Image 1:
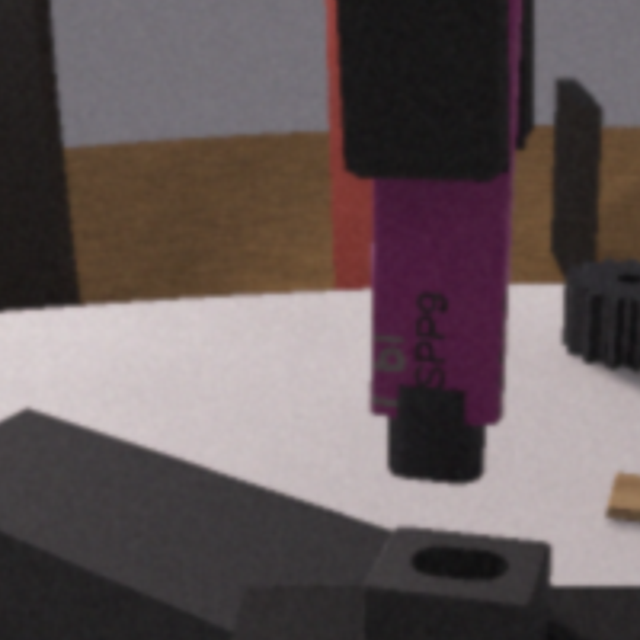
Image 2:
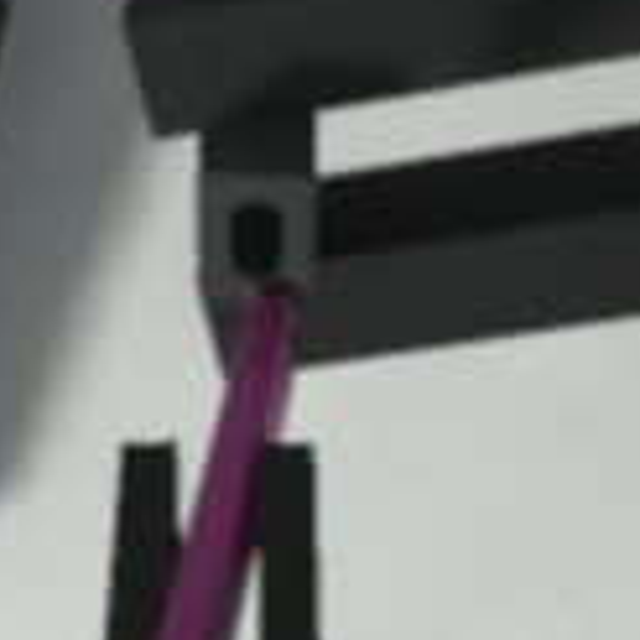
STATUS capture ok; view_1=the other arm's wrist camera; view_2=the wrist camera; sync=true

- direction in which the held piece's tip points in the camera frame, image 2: [0.14, -0.58, 0.80]
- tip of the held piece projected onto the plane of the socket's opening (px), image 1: (437, 574)
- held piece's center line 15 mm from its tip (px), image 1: (439, 307)
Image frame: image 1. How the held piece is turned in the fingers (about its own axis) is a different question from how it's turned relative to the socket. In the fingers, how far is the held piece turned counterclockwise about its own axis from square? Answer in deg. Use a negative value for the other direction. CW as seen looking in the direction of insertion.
0.0
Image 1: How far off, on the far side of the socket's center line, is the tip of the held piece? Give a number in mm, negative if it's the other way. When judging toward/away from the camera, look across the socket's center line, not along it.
-1.9
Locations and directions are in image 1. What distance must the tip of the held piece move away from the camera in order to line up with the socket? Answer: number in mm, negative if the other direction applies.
1.9
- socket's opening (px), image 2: (256, 240)
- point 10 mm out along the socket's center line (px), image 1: (458, 468)
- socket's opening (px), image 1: (459, 563)
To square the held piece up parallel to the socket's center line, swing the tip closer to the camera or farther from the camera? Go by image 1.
farther
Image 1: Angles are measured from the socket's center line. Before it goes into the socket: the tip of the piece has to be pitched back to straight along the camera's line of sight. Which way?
Away from the lens
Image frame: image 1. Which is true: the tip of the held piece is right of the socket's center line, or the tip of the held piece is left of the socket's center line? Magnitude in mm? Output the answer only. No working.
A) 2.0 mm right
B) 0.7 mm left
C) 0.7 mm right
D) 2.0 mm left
D
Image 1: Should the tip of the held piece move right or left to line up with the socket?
right
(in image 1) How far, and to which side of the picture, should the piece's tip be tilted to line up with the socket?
2.4° to the right
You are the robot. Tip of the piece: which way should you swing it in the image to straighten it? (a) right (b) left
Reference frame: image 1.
a
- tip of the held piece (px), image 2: (279, 313)
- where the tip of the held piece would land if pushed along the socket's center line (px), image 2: (279, 253)
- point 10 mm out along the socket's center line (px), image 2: (255, 296)
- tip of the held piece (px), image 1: (435, 472)
